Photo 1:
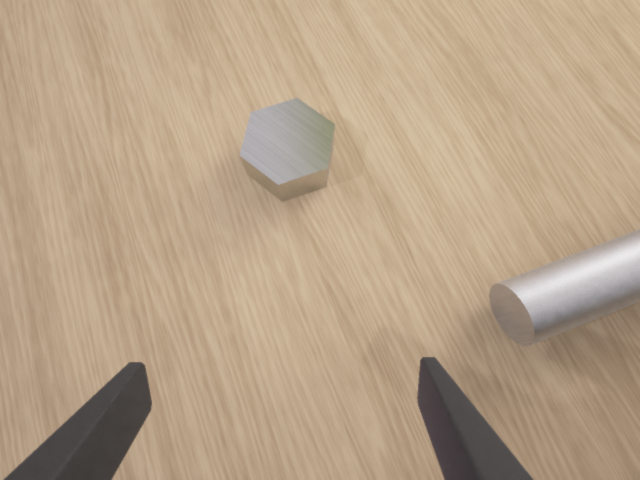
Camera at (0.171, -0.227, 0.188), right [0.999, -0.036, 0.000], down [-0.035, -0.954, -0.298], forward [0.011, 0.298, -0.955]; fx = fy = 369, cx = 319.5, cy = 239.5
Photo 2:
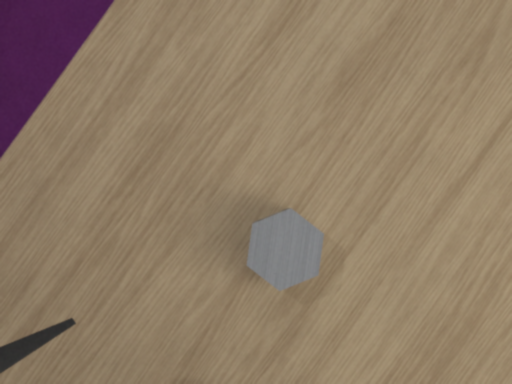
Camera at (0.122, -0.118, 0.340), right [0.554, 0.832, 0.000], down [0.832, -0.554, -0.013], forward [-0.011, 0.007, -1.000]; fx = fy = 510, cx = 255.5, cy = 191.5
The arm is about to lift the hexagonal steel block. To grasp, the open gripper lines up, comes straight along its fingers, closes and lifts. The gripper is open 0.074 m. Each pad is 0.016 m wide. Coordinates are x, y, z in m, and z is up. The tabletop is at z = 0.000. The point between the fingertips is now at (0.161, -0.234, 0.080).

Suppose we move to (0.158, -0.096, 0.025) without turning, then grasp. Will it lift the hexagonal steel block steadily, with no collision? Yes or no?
No
